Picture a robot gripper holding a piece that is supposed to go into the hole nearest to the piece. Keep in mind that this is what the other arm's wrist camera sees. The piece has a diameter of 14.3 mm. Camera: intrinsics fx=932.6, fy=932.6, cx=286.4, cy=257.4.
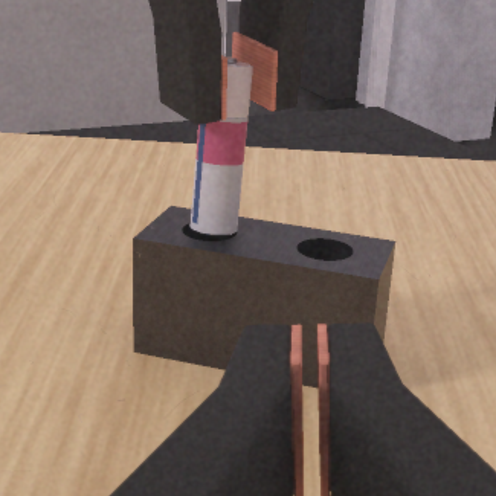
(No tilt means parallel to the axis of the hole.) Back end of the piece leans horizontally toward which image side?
Right
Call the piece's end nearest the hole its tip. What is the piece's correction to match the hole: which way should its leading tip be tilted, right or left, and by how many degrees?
Right, 3 degrees
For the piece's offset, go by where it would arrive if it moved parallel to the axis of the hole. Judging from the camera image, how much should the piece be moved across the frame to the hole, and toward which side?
1 mm toward the left
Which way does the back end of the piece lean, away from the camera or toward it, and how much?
Away from the camera, 7 degrees.
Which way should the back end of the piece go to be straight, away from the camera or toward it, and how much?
Toward the camera, 7 degrees.
